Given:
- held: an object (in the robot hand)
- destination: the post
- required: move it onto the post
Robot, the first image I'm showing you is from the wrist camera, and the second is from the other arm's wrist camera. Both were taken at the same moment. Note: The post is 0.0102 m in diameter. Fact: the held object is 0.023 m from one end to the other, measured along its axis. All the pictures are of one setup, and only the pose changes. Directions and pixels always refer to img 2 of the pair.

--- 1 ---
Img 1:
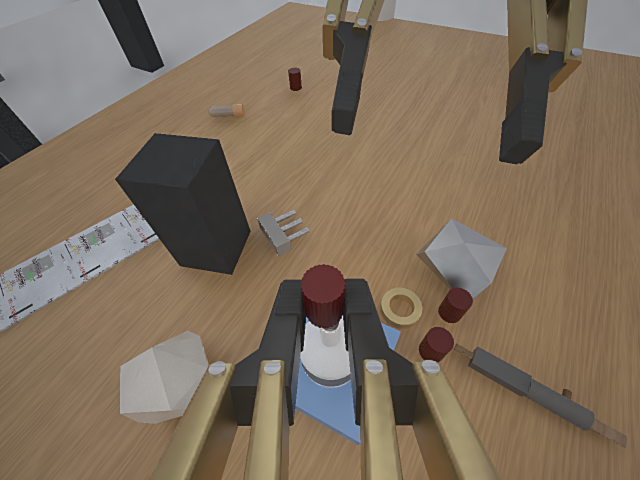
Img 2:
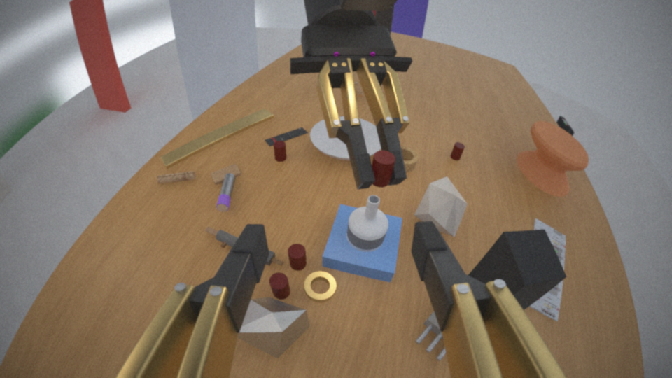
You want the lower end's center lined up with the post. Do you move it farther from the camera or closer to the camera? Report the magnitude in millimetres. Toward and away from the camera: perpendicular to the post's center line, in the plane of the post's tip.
3 mm closer

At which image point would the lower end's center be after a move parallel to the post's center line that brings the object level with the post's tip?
(375,197)

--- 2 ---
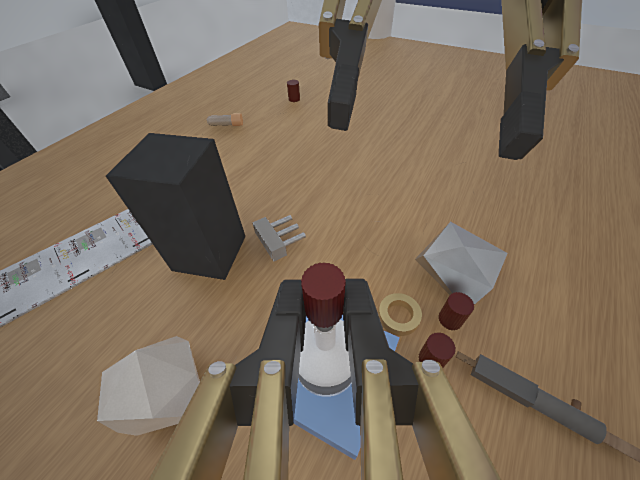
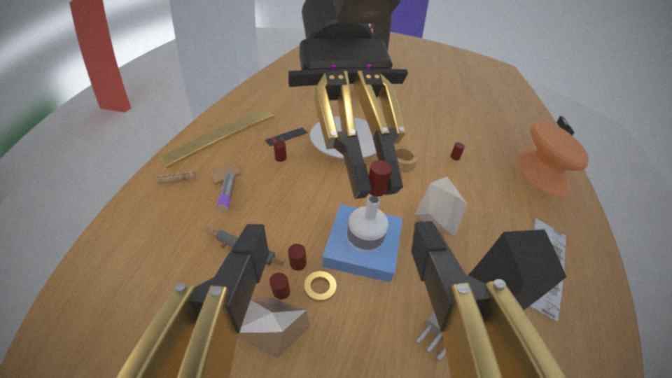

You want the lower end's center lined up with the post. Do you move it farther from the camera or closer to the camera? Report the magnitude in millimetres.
0 mm

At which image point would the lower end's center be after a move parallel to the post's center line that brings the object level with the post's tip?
(374,199)

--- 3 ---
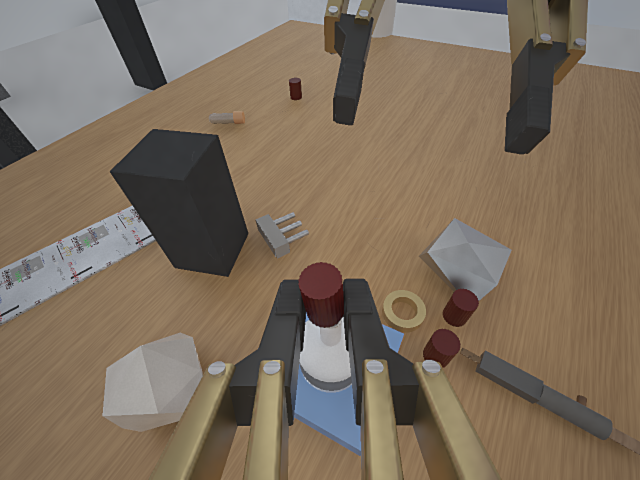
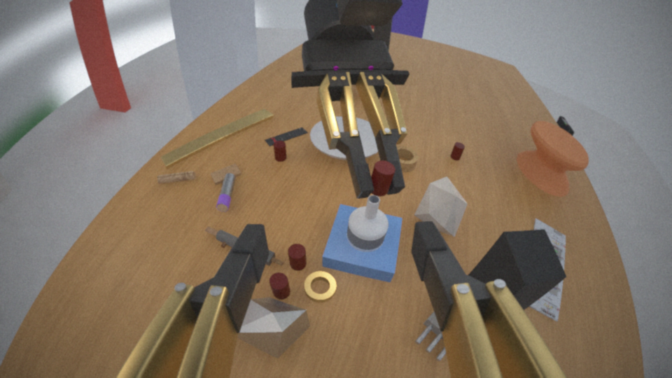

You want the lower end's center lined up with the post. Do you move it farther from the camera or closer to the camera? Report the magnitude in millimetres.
2 mm closer

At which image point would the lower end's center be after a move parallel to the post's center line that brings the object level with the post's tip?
(376,197)
